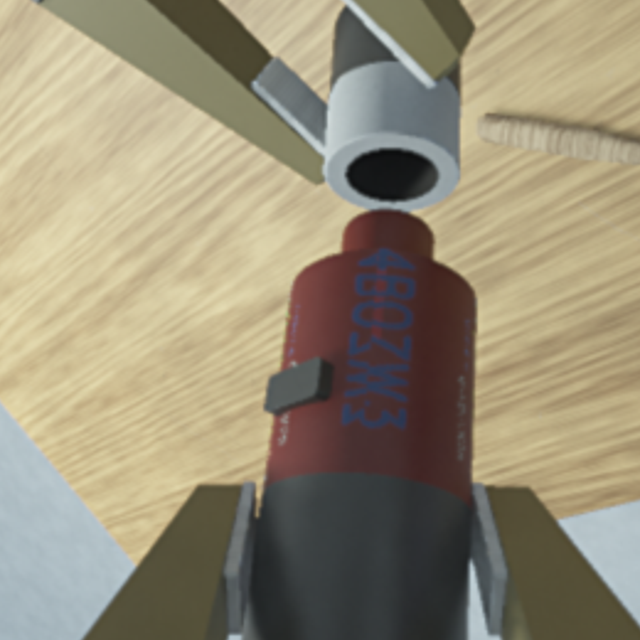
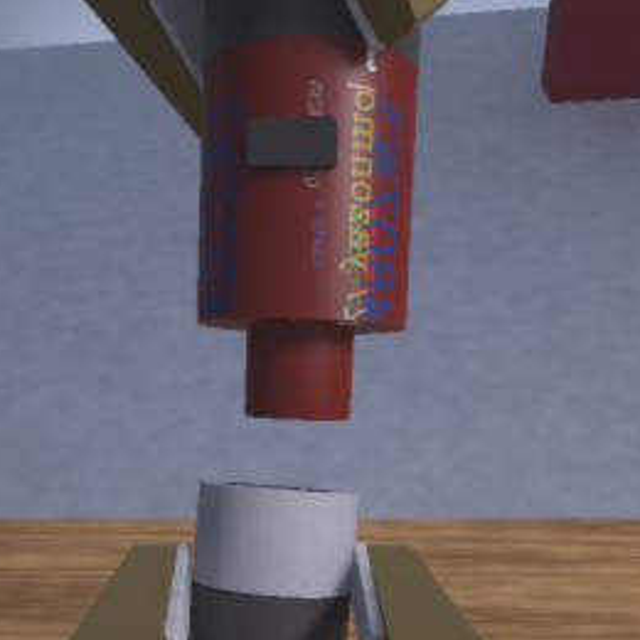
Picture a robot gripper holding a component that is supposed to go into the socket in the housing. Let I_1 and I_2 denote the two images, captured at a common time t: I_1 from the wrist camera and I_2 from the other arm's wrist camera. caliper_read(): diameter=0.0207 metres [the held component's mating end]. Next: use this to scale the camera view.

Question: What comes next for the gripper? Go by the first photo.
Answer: Tilt the component's tail end 2° right and 5° farther from the camera, pivoting on its tip. Move the component 0.3 cm closer to the camera. Then guide it straight in.
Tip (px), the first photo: x=388, y=235
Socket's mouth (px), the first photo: x=392, y=176
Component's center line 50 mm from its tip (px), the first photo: x=371, y=443
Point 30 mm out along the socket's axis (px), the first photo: x=387, y=295
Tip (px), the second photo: x=297, y=418
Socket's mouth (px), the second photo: x=279, y=487
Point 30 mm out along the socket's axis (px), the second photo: x=291, y=332
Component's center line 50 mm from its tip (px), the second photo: x=307, y=154
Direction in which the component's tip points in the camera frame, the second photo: [-0.03, 1.00, 0.09]
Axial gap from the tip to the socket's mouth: 1.4 cm
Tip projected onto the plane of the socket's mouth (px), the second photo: x=291, y=488
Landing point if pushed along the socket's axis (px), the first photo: x=390, y=183

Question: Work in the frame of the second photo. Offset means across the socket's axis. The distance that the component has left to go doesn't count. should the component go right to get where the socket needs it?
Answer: no

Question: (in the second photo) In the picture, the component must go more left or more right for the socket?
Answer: More left

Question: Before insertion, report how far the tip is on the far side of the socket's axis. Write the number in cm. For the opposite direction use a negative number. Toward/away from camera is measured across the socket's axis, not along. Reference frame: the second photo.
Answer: +0.2
